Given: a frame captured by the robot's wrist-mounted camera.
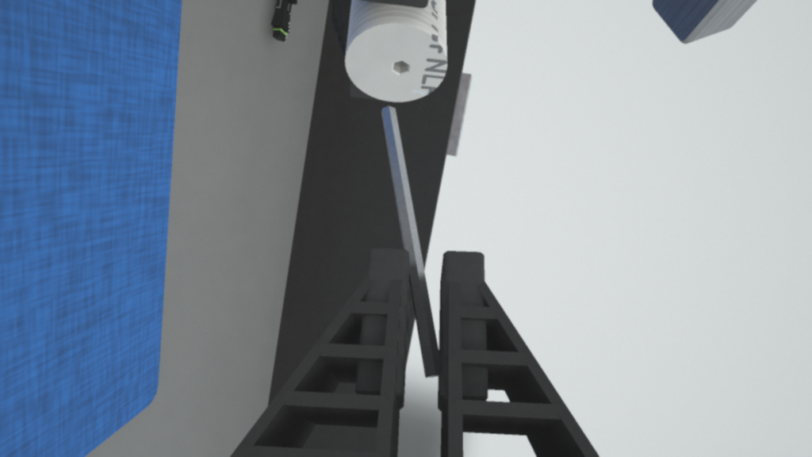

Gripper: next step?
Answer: Tilt the gripped driver bit's rear end 10° left and 4° toward the camera, pivoting on its tip. Move the gripped driver bit 3 mm right and 4 mm toward the camera. Then guide it straight in.
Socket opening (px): (400, 68)
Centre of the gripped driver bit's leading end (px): (388, 110)
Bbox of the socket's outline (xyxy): [393, 61, 408, 74]
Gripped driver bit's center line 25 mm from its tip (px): (402, 193)
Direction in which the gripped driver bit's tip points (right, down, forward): [-0.15, -0.90, 0.40]
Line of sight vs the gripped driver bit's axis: 52°
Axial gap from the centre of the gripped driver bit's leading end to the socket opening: 11 mm
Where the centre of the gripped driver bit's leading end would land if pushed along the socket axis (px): (389, 79)
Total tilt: 11°
